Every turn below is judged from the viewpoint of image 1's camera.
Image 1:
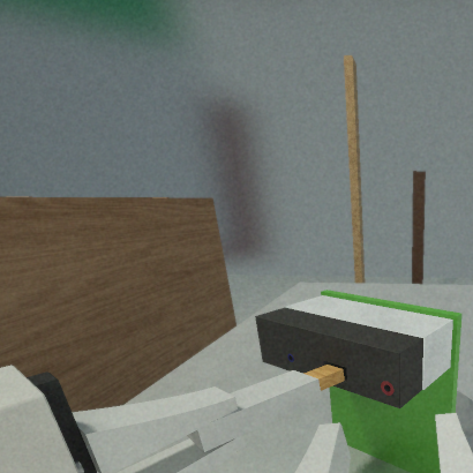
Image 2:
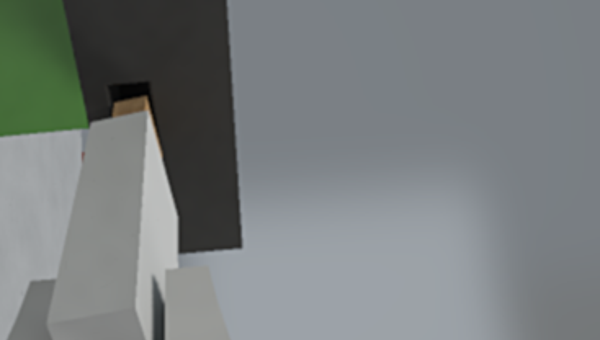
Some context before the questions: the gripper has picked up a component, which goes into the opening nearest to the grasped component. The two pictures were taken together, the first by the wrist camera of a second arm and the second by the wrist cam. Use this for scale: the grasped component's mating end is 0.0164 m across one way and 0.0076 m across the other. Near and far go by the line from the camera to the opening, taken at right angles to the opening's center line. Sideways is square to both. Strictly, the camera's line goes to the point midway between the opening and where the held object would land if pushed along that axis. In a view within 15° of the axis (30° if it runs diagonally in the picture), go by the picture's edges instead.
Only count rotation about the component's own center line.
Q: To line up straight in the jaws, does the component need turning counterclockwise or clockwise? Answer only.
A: clockwise
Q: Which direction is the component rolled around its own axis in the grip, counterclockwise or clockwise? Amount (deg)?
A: counterclockwise, 7.3 degrees
